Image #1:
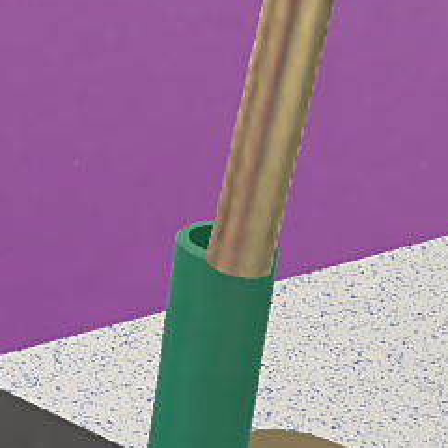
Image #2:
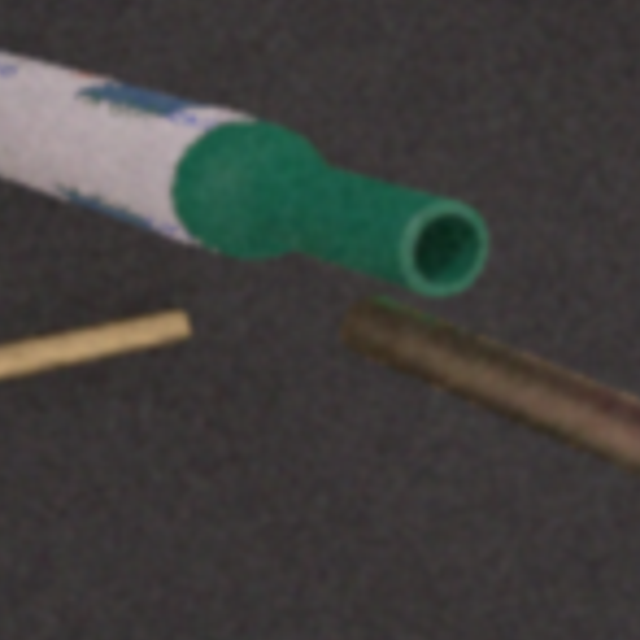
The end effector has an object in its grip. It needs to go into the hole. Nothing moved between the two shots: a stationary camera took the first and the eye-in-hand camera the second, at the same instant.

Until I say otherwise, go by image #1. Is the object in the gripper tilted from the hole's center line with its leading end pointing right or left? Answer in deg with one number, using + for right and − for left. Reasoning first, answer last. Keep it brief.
Leading end at [238, 264]
20 mm back along its center line: [281, 76]
If it were straight, that would be at [266, 75]
The difference has a component of 15.4 px right
At about 10.29 px/mm, that's 15.4 / 10.29 = 1.5 mm
Its rear end leans asin(1.5 / 20) = 4° that way, so its leading end points left
Final answer: -4
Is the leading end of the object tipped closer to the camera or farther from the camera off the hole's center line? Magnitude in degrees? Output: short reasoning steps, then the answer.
If it were straight, the object would be seen about 68° from end-on
It's seen about 69° from end-on
Its rear end leans 69 - 68 = 1° farther from the camera, so its leading end points closer to the camera
Final answer: closer, 1 degree
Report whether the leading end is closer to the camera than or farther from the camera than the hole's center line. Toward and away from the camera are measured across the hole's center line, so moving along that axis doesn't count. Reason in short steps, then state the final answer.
Image #1: leading end at [238, 264], hole at [228, 239]
Image #2: leading end at [368, 324], hole at [447, 249]
Let g be the gap along the axis, d the offset away from image #1's camera, and s the offset to the right in image #1
s ≈ 1.4 mm
In image #1 it looks -2.3 mm out along the axis: 0.93 g + 0.37 d = -2.3
In image #2 it looks 10.1 mm across the axis (down is positive): -0.73 d + 0.68 s = 10.1
Solving: g = 2.5 mm, d = -12.5 mm
Final answer: closer
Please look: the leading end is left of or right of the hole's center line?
right
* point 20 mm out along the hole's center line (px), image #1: [254, 60]
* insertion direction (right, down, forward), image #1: [-0.10, 0.90, 0.43]
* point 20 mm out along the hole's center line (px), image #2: [556, 283]
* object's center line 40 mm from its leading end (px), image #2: [623, 430]
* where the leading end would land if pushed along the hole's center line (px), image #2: [355, 319]
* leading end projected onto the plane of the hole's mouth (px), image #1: [234, 287]
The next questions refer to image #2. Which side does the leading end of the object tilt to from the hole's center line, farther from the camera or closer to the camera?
closer
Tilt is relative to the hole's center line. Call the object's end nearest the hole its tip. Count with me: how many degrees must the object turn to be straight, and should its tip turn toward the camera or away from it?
4 degrees, away from the camera.
